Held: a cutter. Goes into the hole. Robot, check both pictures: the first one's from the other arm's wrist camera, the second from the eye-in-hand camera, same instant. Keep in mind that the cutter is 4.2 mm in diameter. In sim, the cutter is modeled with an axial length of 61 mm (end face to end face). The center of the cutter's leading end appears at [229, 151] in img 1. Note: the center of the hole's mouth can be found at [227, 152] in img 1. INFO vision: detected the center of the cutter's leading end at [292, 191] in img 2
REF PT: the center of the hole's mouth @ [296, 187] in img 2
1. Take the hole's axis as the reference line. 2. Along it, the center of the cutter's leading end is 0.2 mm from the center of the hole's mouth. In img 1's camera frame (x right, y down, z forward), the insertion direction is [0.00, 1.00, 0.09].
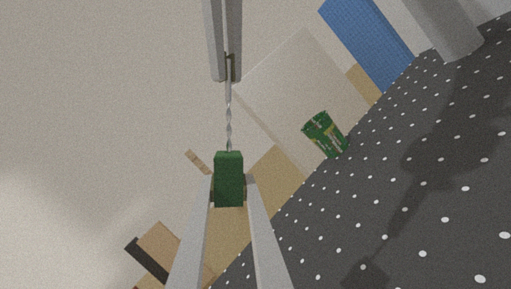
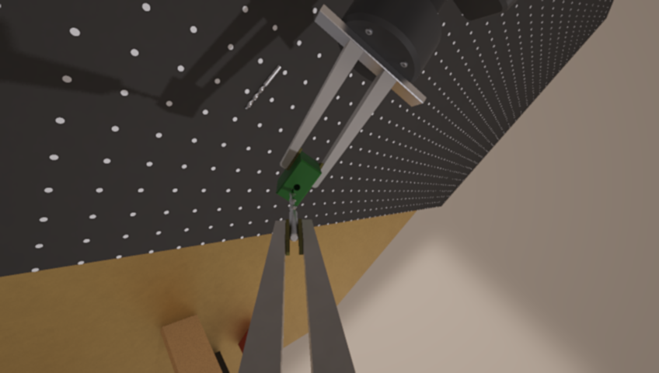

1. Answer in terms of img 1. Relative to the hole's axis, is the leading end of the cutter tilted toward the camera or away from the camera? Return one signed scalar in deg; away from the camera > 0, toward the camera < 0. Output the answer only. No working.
0
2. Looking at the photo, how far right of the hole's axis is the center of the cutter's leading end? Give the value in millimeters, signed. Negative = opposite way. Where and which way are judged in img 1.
+1
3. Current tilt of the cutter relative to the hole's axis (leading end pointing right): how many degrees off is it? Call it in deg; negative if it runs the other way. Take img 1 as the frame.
0
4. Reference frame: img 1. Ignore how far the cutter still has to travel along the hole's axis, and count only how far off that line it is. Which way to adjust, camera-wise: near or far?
Near.
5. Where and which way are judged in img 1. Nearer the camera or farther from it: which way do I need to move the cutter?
Nearer the camera.
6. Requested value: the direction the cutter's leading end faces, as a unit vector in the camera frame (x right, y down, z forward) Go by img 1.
[0.00, 1.00, 0.09]
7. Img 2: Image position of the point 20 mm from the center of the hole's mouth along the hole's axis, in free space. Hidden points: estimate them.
[297, 198]
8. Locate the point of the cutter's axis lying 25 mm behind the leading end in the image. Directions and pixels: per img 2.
[293, 206]
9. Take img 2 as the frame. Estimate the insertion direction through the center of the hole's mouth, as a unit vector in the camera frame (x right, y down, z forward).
[-0.12, -0.33, 0.94]
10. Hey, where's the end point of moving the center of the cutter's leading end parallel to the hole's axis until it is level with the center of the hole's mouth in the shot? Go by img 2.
[292, 191]
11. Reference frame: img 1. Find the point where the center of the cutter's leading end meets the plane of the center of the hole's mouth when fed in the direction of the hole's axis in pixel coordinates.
[229, 151]
